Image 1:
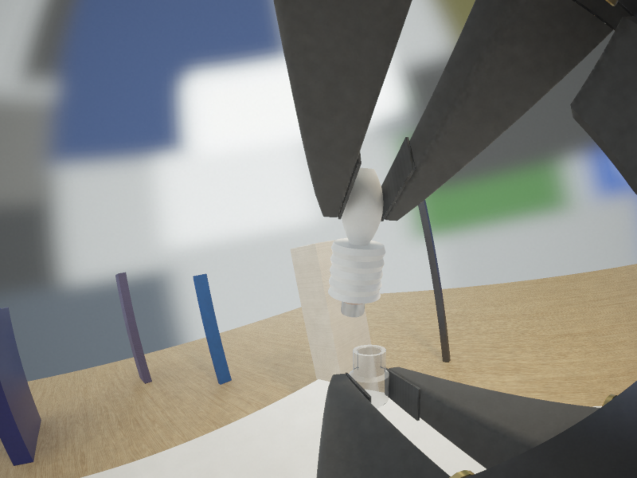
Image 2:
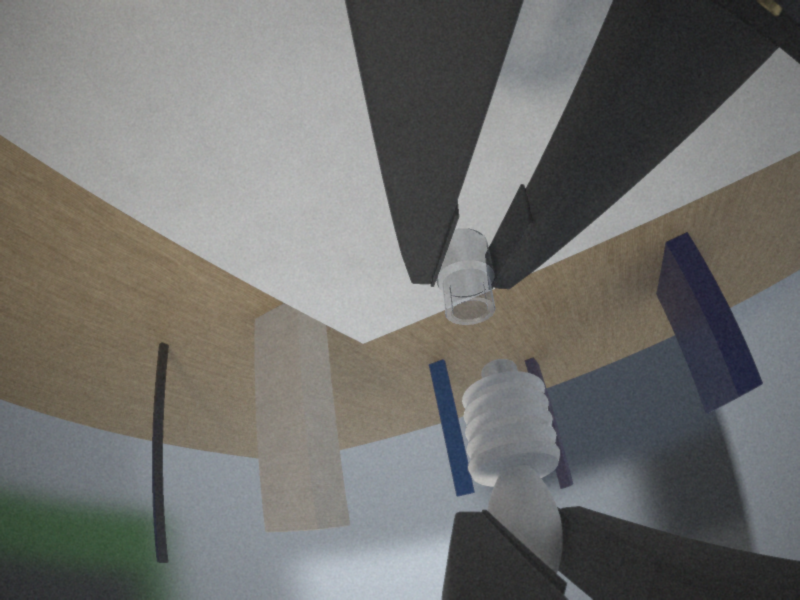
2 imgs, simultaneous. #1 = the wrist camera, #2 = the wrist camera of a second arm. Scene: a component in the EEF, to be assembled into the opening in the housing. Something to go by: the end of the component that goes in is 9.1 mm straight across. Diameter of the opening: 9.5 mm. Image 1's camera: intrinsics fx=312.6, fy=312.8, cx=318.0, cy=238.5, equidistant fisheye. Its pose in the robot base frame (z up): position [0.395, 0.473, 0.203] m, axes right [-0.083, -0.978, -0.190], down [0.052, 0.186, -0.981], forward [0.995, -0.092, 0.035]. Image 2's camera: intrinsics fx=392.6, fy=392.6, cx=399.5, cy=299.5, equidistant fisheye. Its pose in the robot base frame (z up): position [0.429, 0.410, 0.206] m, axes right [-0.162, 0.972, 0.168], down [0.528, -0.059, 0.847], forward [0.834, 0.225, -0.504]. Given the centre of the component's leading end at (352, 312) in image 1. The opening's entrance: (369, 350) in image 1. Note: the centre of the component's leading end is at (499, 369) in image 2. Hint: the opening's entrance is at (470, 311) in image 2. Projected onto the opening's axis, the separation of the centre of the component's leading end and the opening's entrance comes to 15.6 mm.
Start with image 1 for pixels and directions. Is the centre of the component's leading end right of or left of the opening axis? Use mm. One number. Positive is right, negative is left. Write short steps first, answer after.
Tip at (352, 312), opening at (369, 350)
Gap along the axis ≈ 15.6 mm
Pushed straight in, it lands at (352, 349)
Its miss has a component of 16.8 px left
Scale that way ≈ 2.51 px/mm
Offset = 16.8 / 2.51 = 6.7 mm
Final answer: -6.7

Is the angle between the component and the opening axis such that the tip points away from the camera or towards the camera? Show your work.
If it were straight, the component would be seen about 77° from end-on
It's seen about 65° from end-on
Its tail end leans 77 - 65 = 12° towards the camera, so its tip points away from the camera
Final answer: away

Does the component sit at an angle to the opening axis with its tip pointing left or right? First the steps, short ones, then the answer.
Tip at (352, 312)
50 mm back along its center line: (364, 181)
If it were straight, that would be at (348, 183)
The difference has a component of 15.7 px right
At about 2.7 px/mm, that's 15.7 / 2.7 = 5.8 mm
Its tail end leans asin(5.8 / 50) = 7° that way, so its tip points left
Final answer: left

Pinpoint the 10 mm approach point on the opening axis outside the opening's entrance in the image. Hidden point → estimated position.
(369, 326)

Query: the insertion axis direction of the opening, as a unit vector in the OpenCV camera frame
[0.03, 1.00, -0.01]

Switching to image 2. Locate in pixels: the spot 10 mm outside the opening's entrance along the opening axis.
(475, 345)

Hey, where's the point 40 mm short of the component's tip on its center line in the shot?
(523, 526)

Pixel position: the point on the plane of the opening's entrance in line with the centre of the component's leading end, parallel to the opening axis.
(490, 317)
